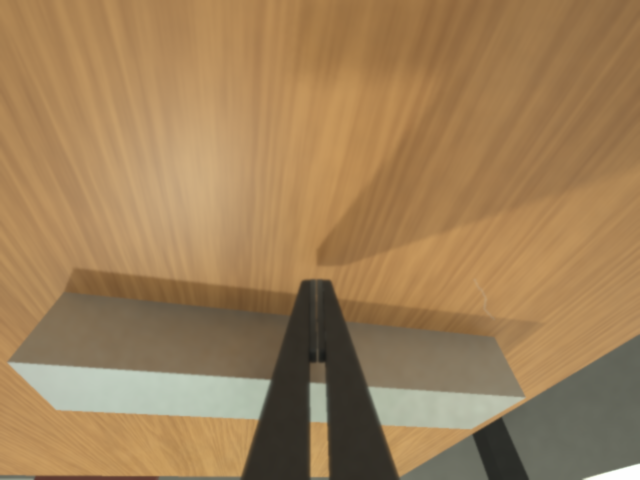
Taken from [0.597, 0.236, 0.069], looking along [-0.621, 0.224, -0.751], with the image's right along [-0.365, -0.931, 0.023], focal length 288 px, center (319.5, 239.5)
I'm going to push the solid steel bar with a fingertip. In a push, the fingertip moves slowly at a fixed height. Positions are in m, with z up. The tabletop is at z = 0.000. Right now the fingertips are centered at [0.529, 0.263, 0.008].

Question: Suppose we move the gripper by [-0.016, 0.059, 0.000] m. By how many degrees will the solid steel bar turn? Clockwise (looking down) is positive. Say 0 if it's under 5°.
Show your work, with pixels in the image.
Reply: The push goes from [316, 285] to [196, 345].
In the image, it goes mostly left.
The center of mass is at [295, 370]. Projected to the push's height, it's at [296, 358].
The push's line passes above the center of mass.
Pushing left, above the center of mass, turns it counterclockwise.
Answer: -13

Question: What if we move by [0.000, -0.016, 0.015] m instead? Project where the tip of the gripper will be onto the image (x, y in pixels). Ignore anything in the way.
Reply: [371, 314]

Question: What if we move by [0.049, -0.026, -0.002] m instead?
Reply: [346, 101]

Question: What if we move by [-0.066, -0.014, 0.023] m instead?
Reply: [412, 420]

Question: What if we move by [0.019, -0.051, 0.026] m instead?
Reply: [543, 263]

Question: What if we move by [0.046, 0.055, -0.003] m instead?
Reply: [69, 228]
